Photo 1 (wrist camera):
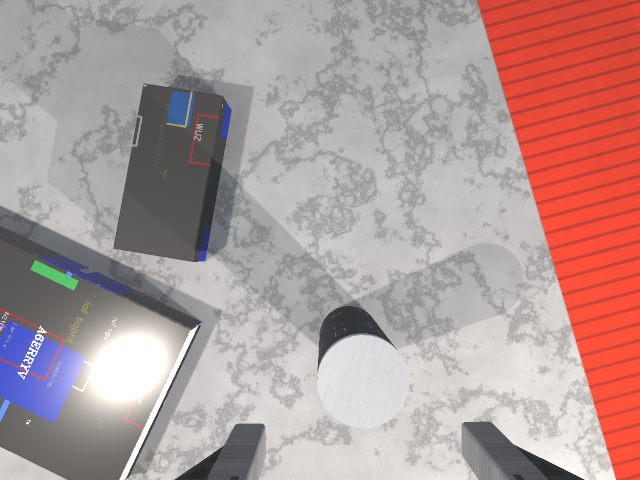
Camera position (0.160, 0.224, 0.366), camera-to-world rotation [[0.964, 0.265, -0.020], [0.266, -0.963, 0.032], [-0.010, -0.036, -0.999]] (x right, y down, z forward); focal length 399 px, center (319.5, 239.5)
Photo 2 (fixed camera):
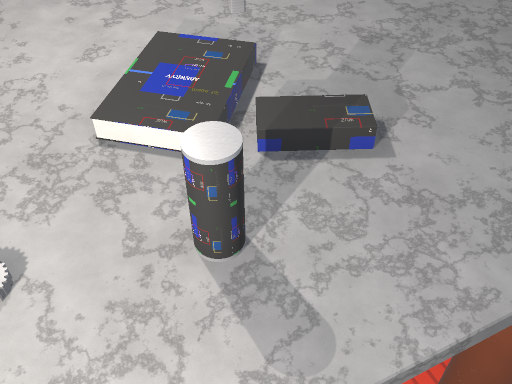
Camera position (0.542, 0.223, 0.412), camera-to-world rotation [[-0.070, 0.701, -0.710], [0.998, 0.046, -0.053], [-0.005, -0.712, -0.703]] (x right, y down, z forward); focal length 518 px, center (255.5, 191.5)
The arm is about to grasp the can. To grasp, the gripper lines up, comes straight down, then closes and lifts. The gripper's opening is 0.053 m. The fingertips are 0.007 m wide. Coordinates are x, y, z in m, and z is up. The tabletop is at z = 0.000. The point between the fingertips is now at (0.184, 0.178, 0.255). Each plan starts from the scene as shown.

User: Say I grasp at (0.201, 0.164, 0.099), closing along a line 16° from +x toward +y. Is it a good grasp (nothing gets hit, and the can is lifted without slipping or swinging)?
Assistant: No.

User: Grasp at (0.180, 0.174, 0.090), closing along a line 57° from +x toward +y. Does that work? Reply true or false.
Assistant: false

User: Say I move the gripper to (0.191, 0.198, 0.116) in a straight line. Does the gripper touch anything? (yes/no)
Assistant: no
